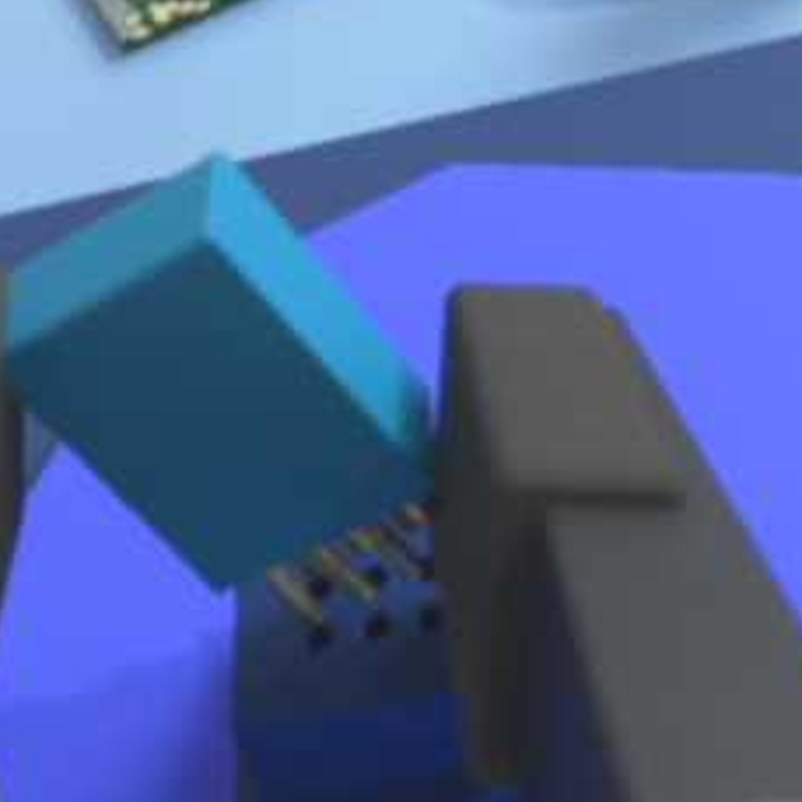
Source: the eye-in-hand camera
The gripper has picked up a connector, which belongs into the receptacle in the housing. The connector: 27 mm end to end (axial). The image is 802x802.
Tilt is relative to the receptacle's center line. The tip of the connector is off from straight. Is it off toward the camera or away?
toward
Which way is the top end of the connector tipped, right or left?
It's tipped left.
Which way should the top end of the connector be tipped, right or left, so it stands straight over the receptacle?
It should be tipped right.
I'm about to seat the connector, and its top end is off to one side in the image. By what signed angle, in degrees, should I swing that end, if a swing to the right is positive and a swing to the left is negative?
18°
